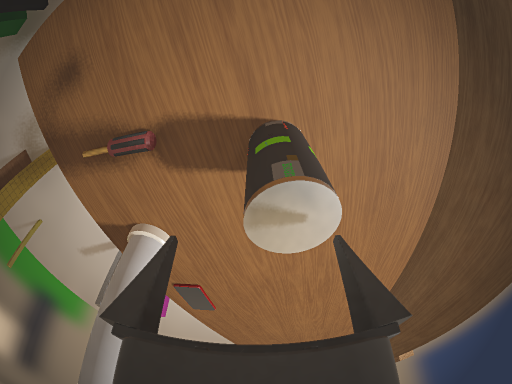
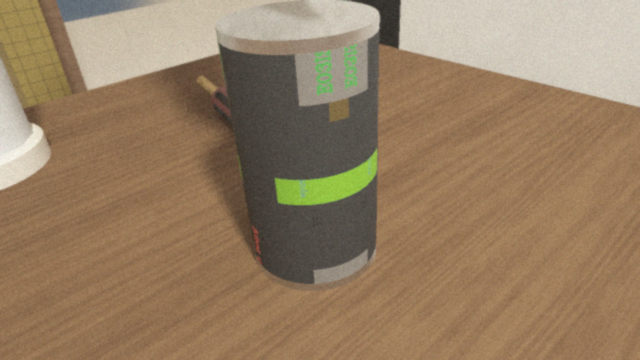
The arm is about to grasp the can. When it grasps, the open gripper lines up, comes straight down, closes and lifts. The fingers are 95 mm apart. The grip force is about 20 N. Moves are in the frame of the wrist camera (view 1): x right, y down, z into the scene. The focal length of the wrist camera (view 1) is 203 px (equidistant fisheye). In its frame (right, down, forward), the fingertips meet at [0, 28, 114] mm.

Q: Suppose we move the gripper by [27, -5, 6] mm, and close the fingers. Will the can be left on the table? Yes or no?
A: Yes
